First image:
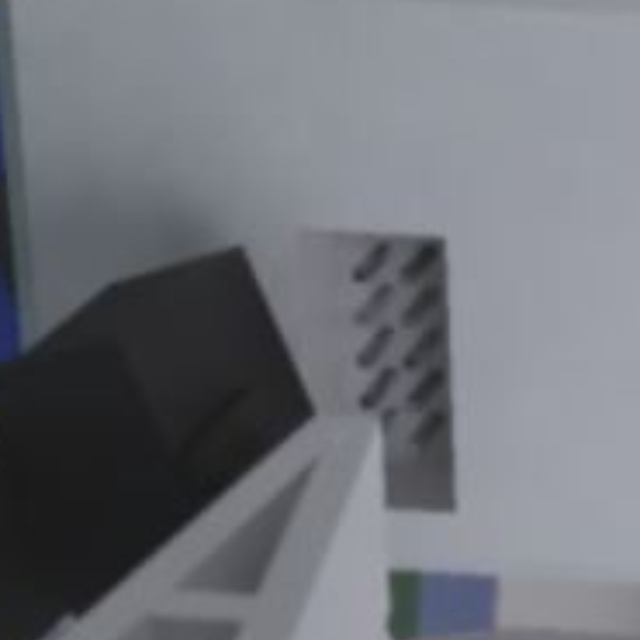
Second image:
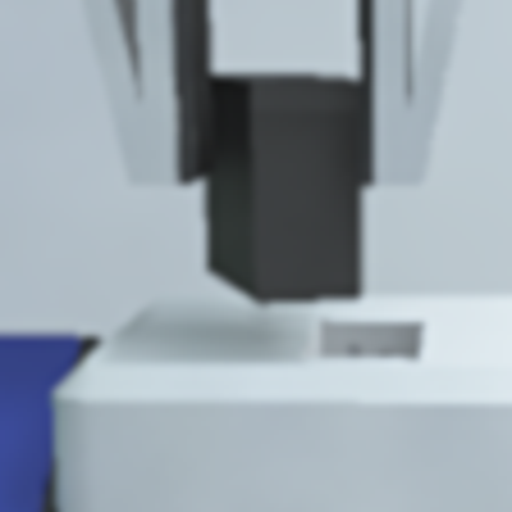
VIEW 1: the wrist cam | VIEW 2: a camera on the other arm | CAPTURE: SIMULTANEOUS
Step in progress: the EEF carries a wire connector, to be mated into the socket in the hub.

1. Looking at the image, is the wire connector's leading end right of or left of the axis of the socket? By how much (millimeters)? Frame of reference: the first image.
left, 6.1 mm

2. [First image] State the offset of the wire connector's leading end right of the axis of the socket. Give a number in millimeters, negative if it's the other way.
-6.1

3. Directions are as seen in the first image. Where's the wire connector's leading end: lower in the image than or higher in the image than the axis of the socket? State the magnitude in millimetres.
higher, 0.2 mm

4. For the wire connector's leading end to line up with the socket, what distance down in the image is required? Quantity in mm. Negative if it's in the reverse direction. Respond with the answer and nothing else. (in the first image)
0.2

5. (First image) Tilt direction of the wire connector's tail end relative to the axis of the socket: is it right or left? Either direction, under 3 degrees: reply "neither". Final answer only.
neither

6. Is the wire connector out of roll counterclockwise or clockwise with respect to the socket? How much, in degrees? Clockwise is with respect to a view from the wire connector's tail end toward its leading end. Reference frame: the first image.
counterclockwise, 20 degrees

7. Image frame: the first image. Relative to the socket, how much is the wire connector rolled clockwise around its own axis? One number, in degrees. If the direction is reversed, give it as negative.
-20

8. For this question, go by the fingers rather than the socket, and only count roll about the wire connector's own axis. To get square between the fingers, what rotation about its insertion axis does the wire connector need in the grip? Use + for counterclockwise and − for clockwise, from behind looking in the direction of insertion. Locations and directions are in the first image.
-20°

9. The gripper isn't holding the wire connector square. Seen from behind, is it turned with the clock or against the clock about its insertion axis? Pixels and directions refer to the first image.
It's turned against the clock.

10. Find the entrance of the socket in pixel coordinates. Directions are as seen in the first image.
[376, 373]

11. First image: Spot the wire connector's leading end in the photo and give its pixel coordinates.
[238, 394]

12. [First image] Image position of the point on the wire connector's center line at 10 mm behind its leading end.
[158, 476]

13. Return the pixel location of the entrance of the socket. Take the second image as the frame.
[366, 338]

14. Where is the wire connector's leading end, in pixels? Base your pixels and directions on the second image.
[281, 286]

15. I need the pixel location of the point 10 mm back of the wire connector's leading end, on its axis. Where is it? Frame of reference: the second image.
[278, 146]

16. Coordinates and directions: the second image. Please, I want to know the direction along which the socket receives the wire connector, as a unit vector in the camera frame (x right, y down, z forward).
[-0.01, 0.97, 0.23]

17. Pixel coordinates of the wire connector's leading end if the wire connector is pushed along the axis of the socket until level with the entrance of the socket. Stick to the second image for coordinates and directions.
[281, 338]

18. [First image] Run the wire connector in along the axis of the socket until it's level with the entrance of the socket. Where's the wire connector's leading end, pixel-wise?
[264, 367]
